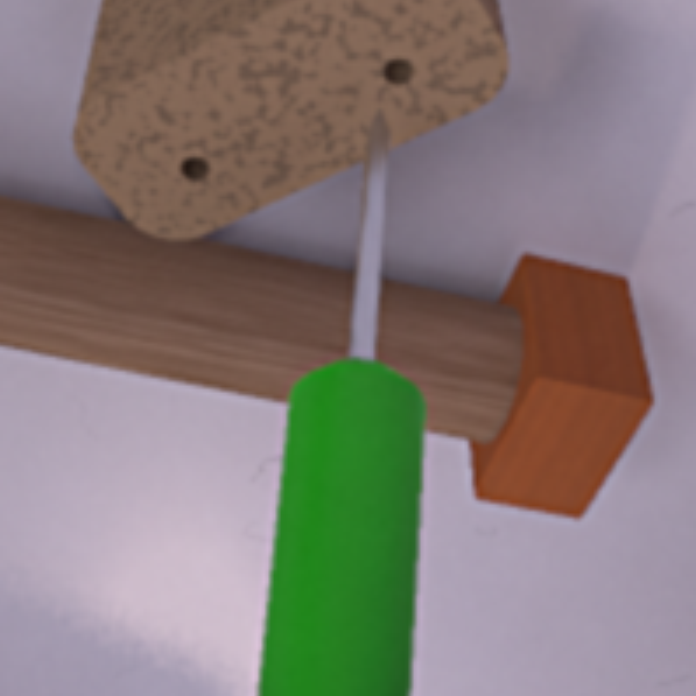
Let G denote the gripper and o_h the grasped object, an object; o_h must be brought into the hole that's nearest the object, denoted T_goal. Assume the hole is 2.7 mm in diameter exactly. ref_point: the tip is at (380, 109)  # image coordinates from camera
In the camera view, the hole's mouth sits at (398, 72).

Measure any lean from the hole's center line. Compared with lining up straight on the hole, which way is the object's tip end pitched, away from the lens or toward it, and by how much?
Toward the lens, 9°

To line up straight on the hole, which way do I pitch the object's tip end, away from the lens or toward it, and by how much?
Away from the lens, 9°

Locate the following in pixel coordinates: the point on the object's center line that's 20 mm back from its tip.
(365, 304)

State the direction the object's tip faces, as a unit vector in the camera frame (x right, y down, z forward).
[0.08, -0.81, 0.58]

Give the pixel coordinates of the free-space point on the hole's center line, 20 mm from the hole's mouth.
(409, 224)

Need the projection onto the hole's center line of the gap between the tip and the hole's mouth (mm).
5.1

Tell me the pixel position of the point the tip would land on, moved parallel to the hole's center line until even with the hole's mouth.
(378, 74)
